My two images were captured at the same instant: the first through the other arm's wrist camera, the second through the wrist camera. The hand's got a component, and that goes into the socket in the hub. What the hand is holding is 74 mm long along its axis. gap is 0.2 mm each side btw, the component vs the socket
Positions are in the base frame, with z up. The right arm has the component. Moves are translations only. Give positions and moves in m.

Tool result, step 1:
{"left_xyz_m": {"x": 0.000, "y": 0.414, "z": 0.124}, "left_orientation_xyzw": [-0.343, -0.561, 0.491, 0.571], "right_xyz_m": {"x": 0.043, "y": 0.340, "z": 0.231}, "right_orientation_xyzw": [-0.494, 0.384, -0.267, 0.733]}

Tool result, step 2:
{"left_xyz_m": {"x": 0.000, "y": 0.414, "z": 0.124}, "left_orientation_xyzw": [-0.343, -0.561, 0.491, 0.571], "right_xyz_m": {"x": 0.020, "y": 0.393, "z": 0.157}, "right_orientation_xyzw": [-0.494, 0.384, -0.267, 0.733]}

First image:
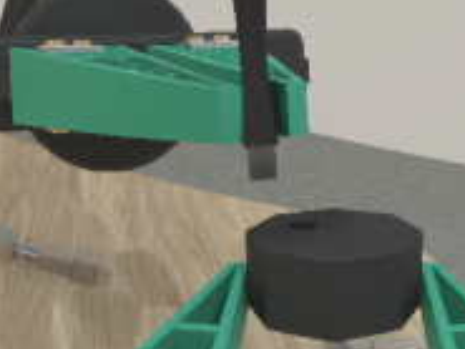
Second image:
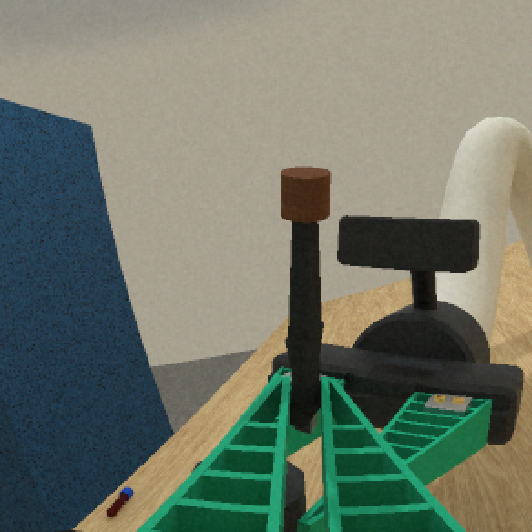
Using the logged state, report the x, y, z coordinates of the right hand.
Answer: {"x": 0.020, "y": 0.393, "z": 0.157}

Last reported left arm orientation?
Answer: [-0.343, -0.561, 0.491, 0.571]

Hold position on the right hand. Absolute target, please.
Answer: {"x": 0.020, "y": 0.393, "z": 0.157}
